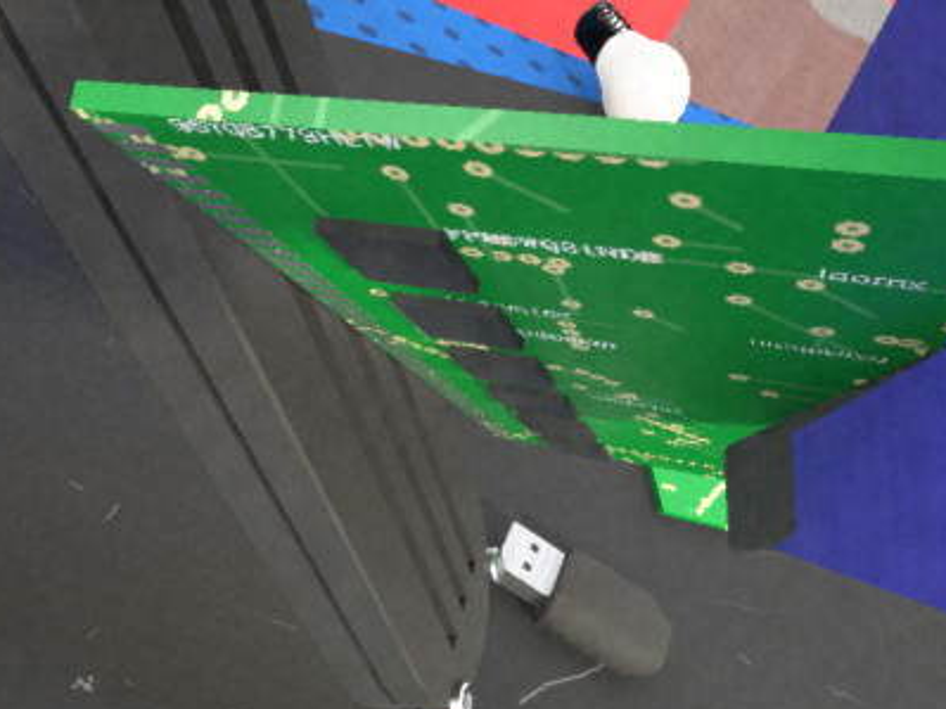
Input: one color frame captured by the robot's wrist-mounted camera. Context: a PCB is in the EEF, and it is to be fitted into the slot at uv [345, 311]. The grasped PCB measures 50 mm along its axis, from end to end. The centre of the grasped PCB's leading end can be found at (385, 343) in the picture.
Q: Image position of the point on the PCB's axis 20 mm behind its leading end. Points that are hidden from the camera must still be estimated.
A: (566, 372)

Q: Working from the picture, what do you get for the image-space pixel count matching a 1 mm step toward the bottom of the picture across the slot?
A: 10.1

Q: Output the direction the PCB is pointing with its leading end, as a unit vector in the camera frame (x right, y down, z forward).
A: [-0.93, -0.22, 0.30]

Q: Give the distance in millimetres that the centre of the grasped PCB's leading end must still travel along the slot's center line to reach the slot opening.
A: 3 mm

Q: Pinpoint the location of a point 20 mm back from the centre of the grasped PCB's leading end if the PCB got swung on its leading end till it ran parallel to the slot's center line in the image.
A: (570, 319)

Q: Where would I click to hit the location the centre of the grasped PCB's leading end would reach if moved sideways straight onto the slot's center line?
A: (370, 307)

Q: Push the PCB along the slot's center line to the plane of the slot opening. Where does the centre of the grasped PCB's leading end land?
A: (361, 346)

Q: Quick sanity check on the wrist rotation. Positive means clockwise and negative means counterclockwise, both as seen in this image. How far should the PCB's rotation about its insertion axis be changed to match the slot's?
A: 38.6°

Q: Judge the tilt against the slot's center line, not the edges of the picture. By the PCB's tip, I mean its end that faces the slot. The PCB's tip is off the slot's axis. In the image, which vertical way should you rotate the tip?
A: Down

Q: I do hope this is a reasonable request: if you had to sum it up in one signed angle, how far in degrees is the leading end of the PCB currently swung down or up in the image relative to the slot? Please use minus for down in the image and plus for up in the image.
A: +14.4°

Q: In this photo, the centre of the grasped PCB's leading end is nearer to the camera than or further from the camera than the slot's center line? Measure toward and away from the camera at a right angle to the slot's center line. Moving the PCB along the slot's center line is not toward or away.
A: Further

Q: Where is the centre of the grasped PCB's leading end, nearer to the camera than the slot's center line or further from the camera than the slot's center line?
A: Further
